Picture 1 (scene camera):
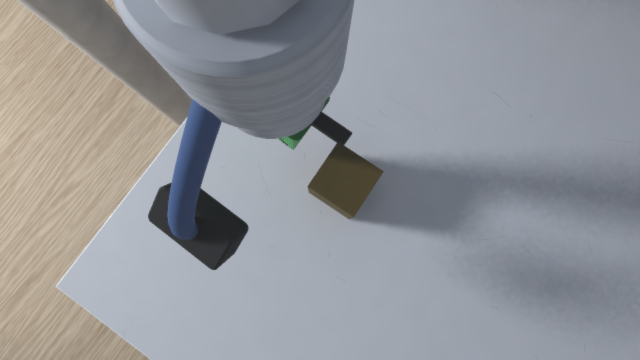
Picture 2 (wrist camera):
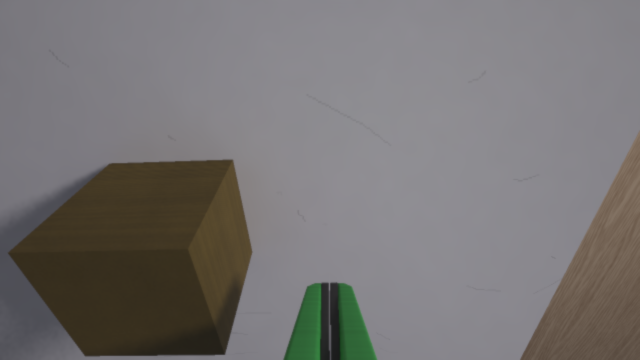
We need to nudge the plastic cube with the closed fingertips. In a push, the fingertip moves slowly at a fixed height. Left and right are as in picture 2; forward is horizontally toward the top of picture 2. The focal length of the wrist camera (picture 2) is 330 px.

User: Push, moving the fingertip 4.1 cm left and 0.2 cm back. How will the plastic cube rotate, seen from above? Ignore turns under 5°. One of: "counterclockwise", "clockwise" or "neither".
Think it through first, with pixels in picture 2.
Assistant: The push goes from [329, 289] to [196, 291].
In picture 2, it goes mostly left.
The center of mass is at [163, 252]. Projected to the push's height, it's at [140, 292].
The push's line passes through the center of mass.
Pushing left, through the center of mass, slides it with almost no turn.
Answer: neither
